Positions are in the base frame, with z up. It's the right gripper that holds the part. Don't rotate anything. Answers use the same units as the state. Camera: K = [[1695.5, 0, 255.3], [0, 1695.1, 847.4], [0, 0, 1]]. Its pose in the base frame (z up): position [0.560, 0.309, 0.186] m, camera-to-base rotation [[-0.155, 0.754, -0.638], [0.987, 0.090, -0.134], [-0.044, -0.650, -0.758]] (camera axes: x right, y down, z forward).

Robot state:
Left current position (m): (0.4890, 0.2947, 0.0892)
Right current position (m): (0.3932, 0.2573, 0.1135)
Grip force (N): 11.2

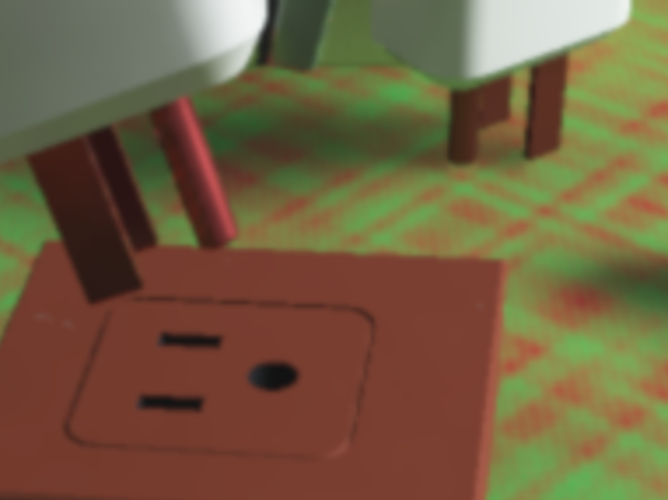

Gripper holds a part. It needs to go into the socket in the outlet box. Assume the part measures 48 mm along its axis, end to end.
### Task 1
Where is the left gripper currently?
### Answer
(0.4890, 0.2947, 0.0892)
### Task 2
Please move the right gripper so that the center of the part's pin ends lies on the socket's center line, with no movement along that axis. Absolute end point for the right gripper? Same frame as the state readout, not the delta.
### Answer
(0.3896, 0.2616, 0.1135)
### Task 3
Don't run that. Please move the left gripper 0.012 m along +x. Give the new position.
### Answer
(0.5010, 0.2947, 0.0892)
